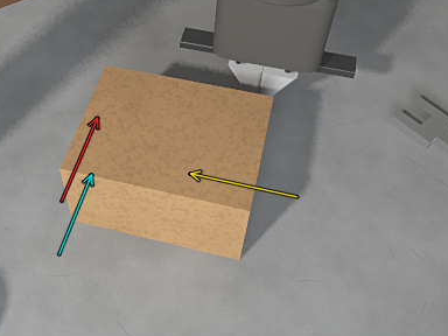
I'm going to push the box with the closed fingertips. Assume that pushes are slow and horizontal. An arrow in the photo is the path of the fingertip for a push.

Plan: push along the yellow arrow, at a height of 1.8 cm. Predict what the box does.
It slides along with almost no turn.

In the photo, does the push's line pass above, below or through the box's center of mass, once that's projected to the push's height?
Through it

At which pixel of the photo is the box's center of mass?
(170, 159)

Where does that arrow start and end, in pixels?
From (297, 196) to (190, 173)
